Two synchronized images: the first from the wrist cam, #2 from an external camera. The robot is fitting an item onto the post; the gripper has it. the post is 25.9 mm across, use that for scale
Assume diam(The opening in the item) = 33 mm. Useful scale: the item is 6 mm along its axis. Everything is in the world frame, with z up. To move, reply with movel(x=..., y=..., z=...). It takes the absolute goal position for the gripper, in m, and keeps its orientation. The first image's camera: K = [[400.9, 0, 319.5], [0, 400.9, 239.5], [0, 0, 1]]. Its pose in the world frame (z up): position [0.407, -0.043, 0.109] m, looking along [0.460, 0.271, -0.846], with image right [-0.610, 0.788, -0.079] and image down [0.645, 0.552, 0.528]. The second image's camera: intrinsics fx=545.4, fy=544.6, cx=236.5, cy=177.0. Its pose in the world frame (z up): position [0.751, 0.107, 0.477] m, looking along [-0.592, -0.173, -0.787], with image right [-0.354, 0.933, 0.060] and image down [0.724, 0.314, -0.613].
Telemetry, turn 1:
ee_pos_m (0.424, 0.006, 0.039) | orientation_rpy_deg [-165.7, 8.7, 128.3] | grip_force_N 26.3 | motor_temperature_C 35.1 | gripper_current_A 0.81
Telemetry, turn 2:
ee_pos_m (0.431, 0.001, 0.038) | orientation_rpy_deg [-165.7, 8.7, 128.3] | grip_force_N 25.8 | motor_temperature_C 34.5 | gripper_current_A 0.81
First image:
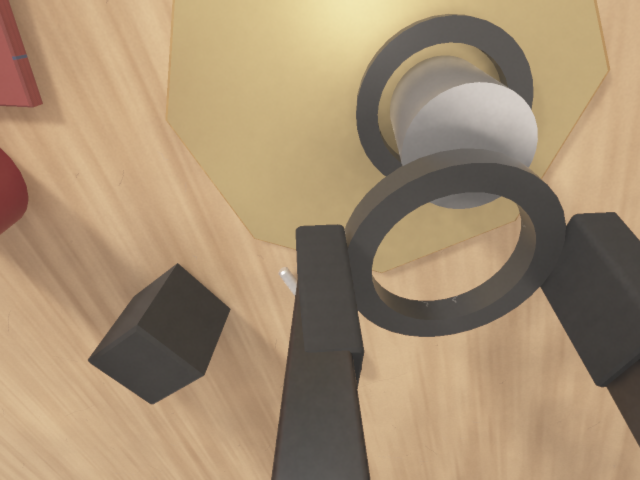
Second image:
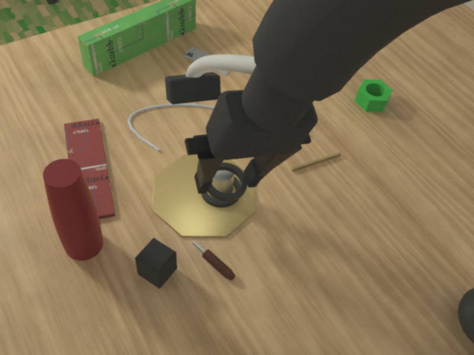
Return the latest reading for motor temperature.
34.5 C
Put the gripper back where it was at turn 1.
movel(x=0.424, y=0.006, z=0.039)
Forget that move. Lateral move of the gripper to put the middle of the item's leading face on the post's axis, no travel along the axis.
movel(x=0.414, y=-0.009, z=0.038)
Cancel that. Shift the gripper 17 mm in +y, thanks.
movel(x=0.431, y=0.018, z=0.038)
